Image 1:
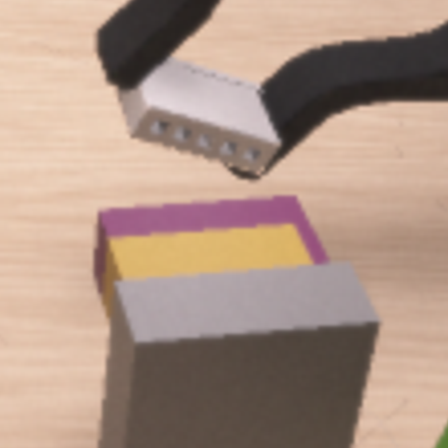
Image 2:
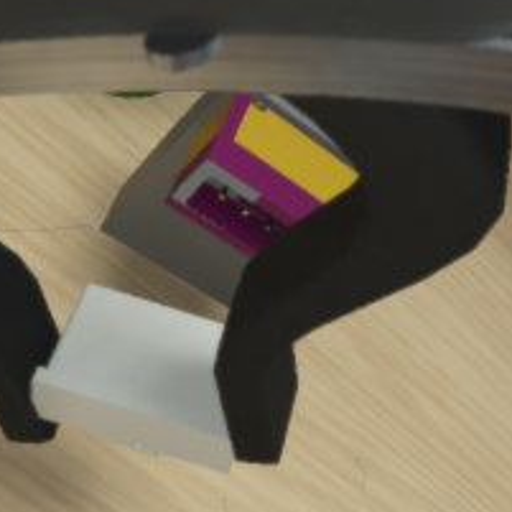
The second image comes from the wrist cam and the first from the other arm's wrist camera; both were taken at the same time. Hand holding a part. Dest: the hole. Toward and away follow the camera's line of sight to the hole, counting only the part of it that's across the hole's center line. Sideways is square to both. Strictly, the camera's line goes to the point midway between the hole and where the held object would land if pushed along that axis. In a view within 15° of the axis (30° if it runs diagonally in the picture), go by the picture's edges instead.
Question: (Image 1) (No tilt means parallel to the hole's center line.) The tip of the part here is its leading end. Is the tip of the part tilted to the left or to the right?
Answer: The tip is tilted to the left.

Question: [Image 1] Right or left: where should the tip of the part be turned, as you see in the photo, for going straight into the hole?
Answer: right

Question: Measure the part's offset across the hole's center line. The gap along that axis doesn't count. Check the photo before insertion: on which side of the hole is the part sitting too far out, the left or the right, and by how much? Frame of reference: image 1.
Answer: The right, 7.3 mm

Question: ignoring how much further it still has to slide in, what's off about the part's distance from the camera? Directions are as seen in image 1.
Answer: it's too far

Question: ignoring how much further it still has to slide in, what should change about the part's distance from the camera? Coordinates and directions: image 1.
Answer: make it closer
